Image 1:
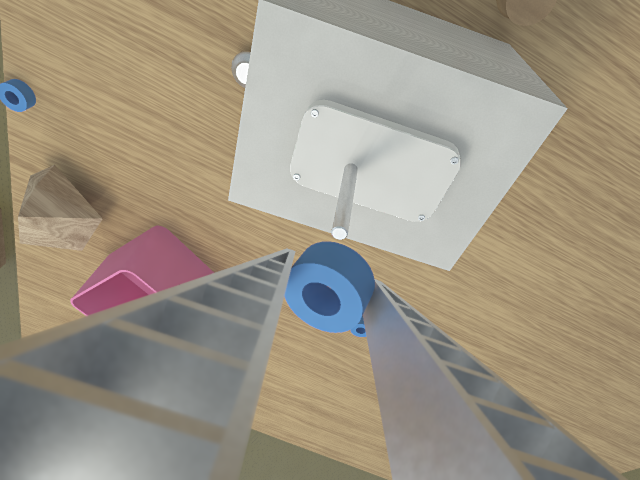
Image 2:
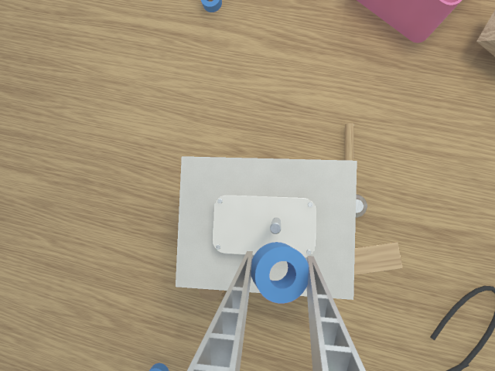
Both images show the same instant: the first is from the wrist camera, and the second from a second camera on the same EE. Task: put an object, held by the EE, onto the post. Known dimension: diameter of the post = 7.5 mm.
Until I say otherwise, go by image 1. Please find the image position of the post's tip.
(339, 233)
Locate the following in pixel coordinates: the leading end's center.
(336, 275)
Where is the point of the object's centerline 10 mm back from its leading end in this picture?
(324, 293)
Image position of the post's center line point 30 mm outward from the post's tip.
(330, 282)
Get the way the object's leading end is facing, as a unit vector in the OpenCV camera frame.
[0.40, -0.51, 0.76]
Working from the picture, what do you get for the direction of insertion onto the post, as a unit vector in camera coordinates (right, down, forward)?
[0.15, -0.63, 0.76]
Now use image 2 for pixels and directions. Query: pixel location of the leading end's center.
(275, 267)
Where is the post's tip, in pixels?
(275, 228)
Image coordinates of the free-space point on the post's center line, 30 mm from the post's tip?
(274, 233)
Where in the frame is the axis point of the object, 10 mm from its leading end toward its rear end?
(281, 273)
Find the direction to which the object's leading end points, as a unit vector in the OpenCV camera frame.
[-0.17, 0.01, 0.98]
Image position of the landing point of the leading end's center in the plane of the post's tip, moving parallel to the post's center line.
(276, 253)
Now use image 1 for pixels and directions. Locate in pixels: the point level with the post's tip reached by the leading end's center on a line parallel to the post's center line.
(348, 204)
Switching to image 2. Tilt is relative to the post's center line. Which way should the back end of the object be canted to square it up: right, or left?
It should be canted left.
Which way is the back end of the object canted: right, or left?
It's canted right.
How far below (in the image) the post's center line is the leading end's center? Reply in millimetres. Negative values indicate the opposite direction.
16.0
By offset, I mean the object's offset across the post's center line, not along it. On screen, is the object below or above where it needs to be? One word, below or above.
below
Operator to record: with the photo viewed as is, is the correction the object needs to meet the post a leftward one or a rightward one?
Leftward
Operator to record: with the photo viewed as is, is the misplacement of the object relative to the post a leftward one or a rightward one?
Rightward
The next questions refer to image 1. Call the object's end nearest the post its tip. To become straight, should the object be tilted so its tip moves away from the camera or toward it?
It should be tilted so its tip moves toward the camera.
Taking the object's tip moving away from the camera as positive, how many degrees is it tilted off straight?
4.0°
